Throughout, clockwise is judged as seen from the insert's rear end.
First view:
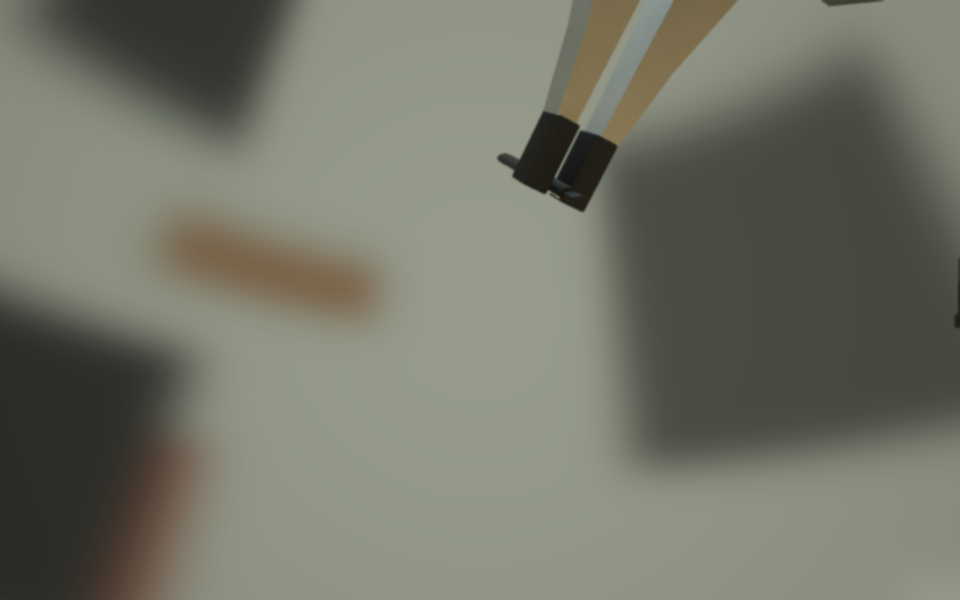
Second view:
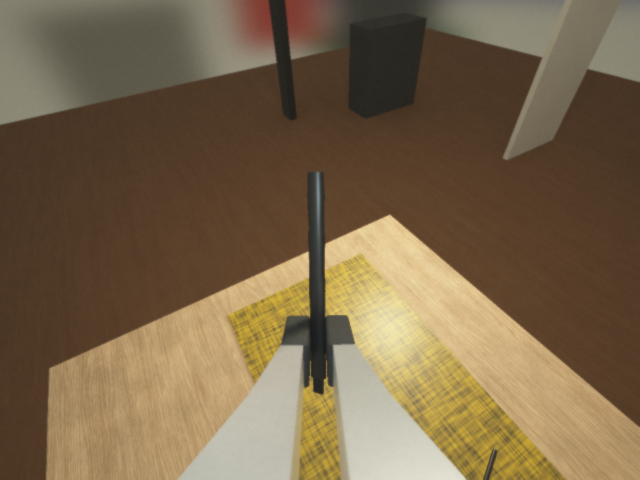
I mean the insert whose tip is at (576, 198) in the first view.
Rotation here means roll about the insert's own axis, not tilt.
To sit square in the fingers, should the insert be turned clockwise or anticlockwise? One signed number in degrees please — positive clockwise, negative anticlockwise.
-29.6

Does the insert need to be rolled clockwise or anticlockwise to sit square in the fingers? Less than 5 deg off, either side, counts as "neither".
anticlockwise
